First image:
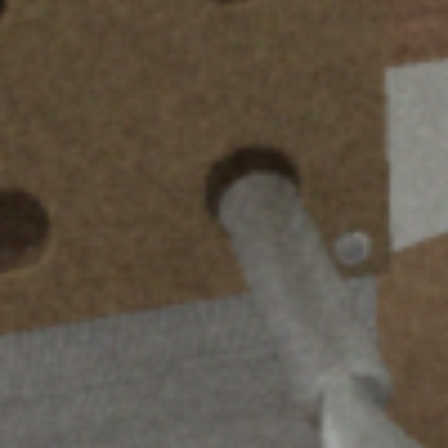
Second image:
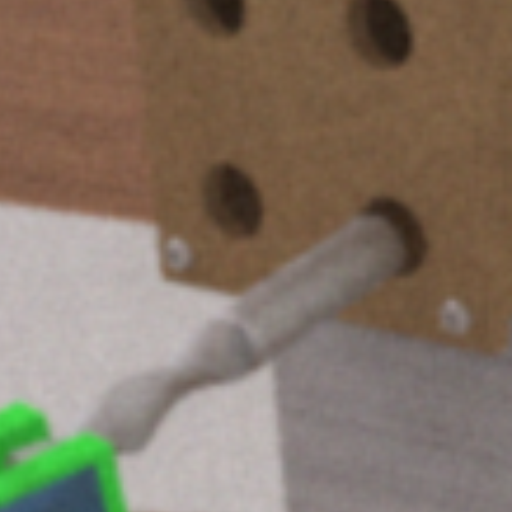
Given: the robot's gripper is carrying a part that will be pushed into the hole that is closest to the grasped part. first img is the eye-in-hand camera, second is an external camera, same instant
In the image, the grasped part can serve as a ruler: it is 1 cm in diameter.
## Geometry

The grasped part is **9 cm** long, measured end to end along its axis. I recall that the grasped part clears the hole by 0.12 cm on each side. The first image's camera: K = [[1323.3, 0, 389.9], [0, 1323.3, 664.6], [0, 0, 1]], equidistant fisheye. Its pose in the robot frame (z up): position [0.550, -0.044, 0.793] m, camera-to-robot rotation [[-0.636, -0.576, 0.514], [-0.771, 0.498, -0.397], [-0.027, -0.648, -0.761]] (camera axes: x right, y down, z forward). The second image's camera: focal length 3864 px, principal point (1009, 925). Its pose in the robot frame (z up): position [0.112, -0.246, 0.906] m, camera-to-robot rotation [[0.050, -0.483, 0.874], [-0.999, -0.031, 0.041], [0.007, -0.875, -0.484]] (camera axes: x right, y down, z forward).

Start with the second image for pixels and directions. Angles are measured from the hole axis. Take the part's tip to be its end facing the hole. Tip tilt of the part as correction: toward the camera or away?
As correction, the tip should be tilted 4° toward the camera.
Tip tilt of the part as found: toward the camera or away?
As found, the tip is tilted 4° away from the camera.
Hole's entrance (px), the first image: (254, 192)
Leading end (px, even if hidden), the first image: (256, 201)
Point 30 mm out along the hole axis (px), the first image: (288, 319)
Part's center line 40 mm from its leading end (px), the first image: (348, 399)
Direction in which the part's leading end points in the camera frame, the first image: [-0.31, -0.76, 0.56]
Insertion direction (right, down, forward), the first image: [-0.21, -0.74, 0.64]
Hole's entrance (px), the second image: (392, 239)
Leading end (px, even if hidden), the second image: (379, 243)
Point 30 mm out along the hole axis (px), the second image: (264, 296)
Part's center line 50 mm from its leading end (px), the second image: (193, 371)
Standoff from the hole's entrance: 2.9 mm
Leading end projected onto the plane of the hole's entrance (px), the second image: (391, 238)
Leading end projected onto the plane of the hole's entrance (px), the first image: (253, 190)
